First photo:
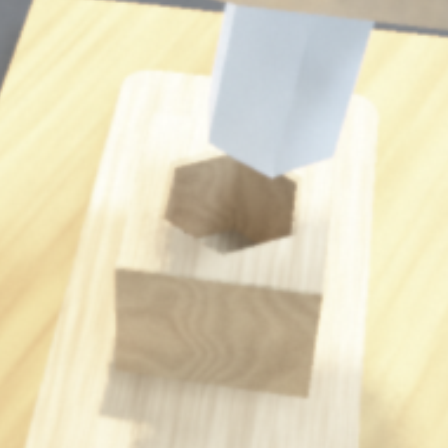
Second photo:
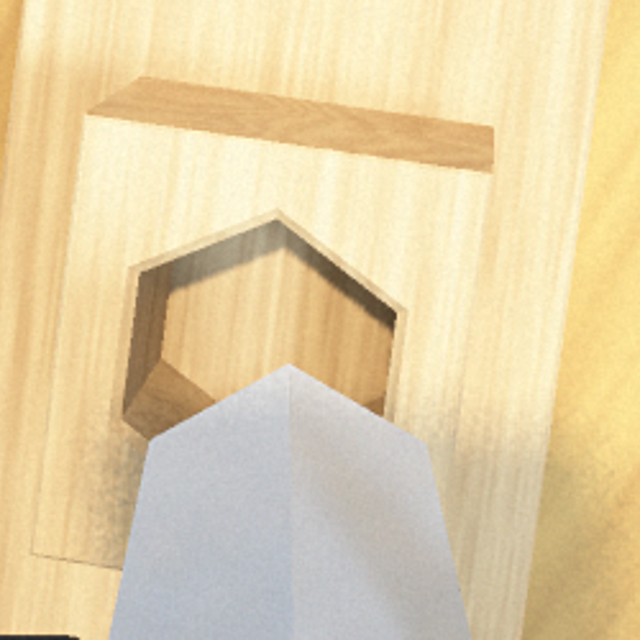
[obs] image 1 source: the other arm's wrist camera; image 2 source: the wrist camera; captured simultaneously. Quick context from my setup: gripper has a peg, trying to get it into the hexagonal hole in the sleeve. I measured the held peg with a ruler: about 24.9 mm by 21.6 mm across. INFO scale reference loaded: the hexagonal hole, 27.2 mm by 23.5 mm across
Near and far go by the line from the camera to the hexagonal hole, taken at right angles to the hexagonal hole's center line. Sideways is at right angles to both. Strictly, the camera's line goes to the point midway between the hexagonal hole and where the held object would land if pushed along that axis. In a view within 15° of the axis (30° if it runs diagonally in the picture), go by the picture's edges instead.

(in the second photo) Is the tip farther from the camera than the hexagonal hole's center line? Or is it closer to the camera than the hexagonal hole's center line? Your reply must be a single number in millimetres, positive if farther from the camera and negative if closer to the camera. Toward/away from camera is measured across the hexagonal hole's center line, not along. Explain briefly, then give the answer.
The second photo: tip at (287, 520), hexagonal hole at (256, 369)
The first photo: tip at (269, 125), hexagonal hole at (231, 197)
Let g be the gap along the axis, d the offset away from the second photo's camera, and s the offset to the right in the second photo
s ≈ 6.9 mm
In the second photo it looks 9.5 mm out along the axis: 0.27 g + 0.96 d - 0.06 s = 9.5
In the first photo it looks 12.8 mm out along the axis: 0.69 g - 0.69 d - 0.21 s = 12.8
Solving: g = 24.2 mm, d = 3.5 mm
Answer: 3.5
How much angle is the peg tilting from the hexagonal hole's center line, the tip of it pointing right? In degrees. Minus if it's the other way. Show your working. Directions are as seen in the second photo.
Tip at (287, 520)
20 mm back along its center line: (288, 618)
If it were straight, that would be at (257, 614)
The difference has a component of 29.8 px right
At about 14.68 px/mm, that's 29.8 / 14.68 = 2.0 mm
Its rear end leans asin(2.0 / 20) = 6° that way, so its tip points left
Answer: -6
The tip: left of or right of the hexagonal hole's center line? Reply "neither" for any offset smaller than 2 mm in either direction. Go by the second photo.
Right
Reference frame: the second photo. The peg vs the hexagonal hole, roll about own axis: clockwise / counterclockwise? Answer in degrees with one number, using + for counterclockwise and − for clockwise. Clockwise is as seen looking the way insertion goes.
7
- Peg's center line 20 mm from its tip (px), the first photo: (291, 37)
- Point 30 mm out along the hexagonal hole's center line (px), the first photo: (240, 76)
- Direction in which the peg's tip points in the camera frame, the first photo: [-0.10, 0.72, 0.69]
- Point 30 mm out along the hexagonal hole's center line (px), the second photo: (210, 469)
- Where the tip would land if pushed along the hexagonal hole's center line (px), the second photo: (314, 433)
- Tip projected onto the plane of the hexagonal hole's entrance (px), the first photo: (260, 220)
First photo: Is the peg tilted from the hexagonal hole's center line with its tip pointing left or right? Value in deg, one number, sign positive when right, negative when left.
-6
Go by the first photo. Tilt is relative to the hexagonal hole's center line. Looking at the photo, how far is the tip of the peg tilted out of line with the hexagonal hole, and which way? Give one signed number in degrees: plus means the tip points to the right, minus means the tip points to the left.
-6°
